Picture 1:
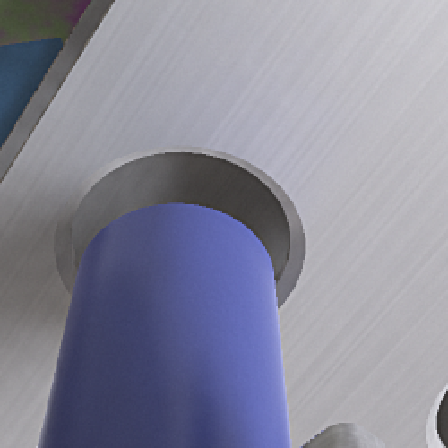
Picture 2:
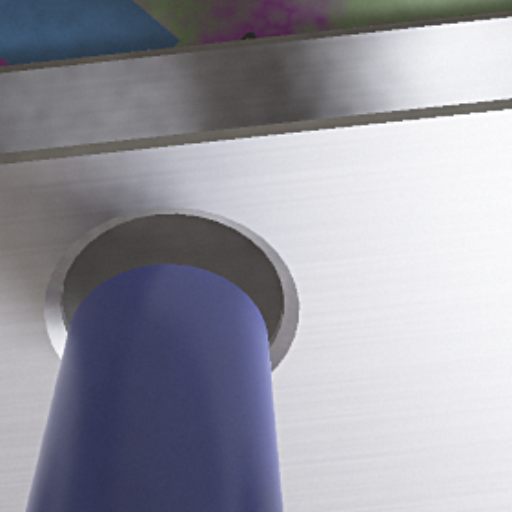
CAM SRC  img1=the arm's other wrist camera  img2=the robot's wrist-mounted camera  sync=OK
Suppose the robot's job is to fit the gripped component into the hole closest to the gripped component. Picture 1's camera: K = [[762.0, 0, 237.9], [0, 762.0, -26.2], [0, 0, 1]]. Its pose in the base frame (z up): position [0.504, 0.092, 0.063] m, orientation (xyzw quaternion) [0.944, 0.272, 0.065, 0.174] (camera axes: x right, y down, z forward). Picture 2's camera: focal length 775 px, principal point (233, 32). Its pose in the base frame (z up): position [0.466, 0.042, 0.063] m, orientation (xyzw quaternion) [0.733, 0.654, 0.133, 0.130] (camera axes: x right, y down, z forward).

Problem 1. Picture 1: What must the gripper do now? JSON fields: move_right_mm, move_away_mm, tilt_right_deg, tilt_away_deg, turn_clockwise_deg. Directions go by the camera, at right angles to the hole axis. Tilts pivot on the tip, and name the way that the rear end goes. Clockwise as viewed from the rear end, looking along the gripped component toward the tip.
{"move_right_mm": 0.3, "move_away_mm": -0.1, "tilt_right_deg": 0, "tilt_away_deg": 0, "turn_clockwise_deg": 0}
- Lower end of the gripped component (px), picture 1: (176, 284)
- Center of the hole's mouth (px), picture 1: (180, 252)
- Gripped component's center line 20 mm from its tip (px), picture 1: (167, 429)
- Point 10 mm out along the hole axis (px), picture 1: (176, 310)
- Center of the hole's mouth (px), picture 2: (172, 315)
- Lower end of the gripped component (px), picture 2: (168, 345)
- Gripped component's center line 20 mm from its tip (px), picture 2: (157, 493)
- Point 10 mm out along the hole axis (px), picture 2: (168, 373)
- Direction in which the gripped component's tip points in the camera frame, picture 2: [-0.02, -0.37, 0.93]
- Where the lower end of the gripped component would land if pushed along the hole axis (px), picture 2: (170, 314)
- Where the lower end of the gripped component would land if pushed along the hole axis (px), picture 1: (178, 252)
